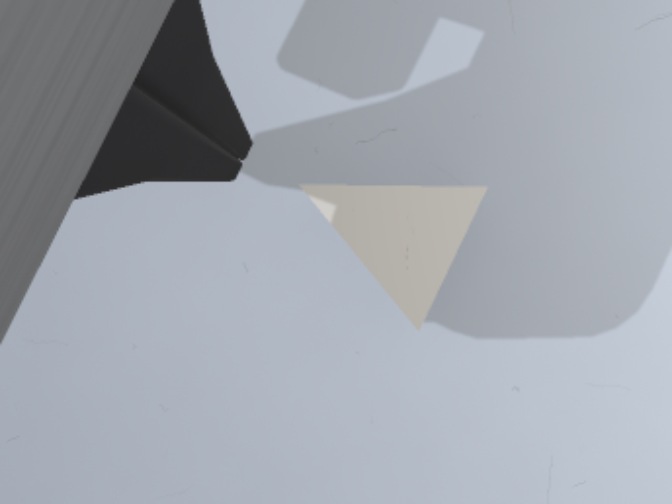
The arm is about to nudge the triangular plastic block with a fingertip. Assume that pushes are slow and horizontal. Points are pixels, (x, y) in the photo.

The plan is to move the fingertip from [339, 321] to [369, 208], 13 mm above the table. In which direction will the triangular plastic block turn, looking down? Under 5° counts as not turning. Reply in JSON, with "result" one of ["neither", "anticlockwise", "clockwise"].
{"result": "clockwise"}
